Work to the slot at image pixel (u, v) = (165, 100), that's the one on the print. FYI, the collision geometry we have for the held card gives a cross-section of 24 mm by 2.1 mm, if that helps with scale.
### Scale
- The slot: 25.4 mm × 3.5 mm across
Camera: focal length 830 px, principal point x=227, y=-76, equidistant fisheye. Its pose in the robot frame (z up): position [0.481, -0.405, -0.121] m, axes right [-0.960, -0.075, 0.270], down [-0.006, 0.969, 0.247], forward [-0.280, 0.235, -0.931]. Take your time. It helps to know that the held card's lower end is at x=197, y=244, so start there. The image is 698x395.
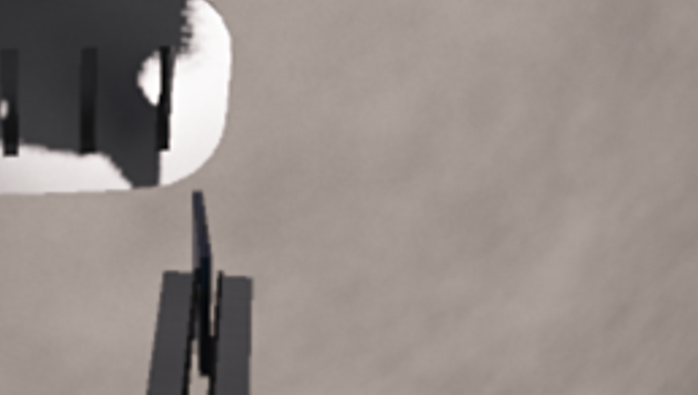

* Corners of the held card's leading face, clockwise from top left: x=192, y=190, x=202, y=190, x=201, y=295, x=191, y=295

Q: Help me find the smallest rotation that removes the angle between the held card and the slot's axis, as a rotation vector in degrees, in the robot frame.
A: [-12, -12, 0]

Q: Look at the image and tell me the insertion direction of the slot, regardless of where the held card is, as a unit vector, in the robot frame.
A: [0.00, 0.00, -1.00]
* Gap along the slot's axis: 23.1 mm

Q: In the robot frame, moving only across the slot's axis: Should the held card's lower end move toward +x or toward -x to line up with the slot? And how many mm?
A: +x, 2.7 mm
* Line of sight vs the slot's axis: 29°
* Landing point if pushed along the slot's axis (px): x=172, y=185

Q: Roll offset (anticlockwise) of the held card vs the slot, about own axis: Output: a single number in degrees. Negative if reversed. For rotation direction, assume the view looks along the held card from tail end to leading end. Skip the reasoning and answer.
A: 1

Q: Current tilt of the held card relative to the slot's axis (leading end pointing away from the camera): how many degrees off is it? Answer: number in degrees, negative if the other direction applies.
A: 16

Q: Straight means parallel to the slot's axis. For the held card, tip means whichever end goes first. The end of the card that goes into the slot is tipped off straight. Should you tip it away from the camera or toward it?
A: toward
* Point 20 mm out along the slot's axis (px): x=186, y=145

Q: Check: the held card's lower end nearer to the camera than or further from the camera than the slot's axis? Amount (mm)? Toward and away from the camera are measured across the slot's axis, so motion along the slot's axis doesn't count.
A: Further, 21.4 mm
